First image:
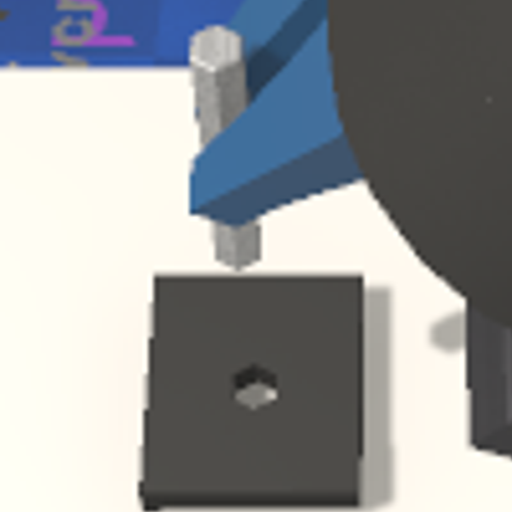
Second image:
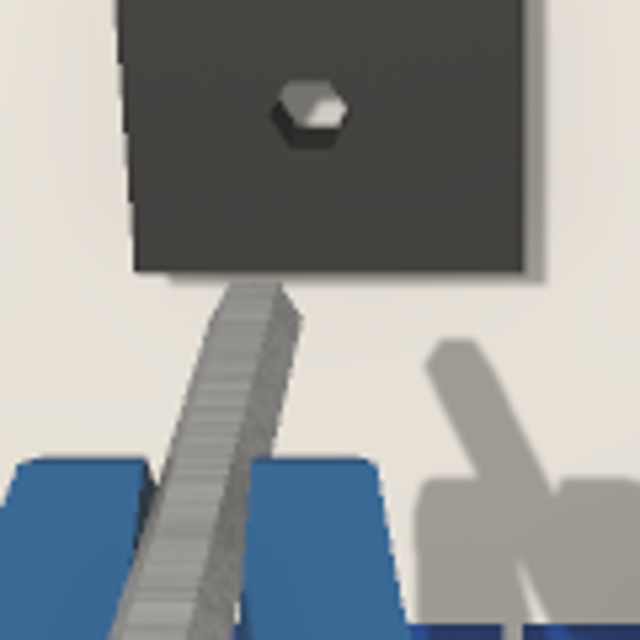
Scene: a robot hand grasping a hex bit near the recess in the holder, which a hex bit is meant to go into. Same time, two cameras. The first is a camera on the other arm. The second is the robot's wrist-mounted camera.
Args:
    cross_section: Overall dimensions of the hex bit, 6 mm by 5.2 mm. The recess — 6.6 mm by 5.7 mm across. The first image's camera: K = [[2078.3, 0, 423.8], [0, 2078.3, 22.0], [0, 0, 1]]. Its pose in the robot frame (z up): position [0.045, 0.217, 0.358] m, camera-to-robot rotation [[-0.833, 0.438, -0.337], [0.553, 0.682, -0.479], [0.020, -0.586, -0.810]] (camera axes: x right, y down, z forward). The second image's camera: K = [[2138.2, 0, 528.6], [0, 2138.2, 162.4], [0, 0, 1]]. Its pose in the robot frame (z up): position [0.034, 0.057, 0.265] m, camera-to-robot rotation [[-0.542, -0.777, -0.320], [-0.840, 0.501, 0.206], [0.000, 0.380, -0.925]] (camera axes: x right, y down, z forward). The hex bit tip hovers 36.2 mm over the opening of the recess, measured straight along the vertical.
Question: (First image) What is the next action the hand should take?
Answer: It's lined up and straight, so push it straight in.
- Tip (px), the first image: (238, 250)
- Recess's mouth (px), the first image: (254, 386)
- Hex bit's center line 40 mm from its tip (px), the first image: (217, 59)
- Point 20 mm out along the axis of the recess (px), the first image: (246, 315)
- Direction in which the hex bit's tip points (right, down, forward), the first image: [-0.02, 0.58, 0.81]
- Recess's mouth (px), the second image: (309, 116)
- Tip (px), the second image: (257, 315)
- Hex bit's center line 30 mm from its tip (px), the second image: (187, 572)
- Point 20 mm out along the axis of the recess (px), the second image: (283, 216)
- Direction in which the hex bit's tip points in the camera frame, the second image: [0.00, -0.38, 0.93]
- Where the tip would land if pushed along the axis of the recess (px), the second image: (310, 114)
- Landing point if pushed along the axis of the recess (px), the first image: (253, 385)
